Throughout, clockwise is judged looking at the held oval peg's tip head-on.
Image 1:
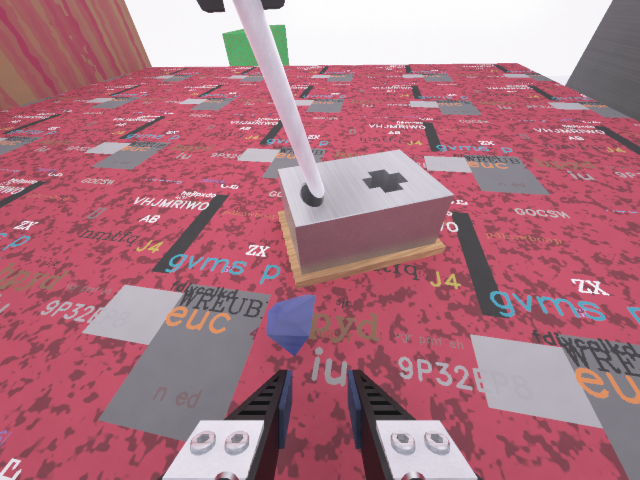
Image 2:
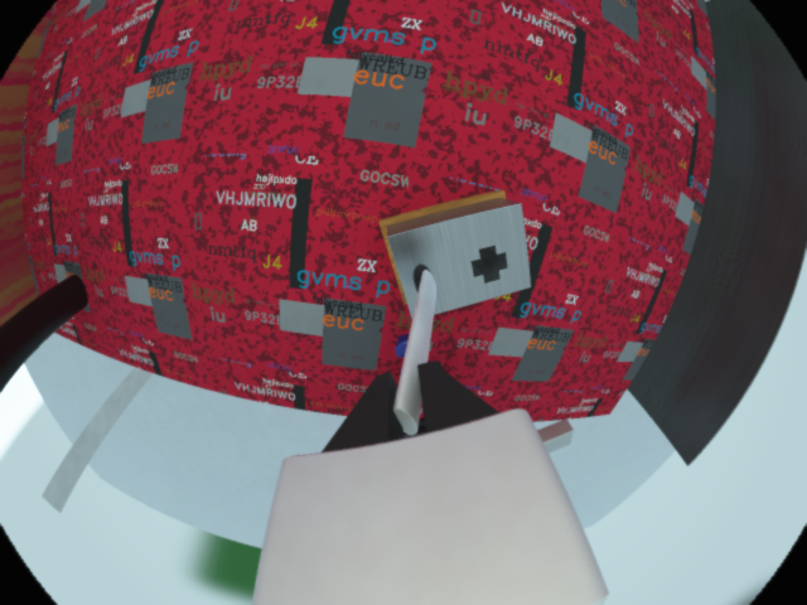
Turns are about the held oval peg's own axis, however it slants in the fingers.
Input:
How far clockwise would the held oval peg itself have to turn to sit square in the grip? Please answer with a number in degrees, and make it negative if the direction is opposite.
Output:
-1
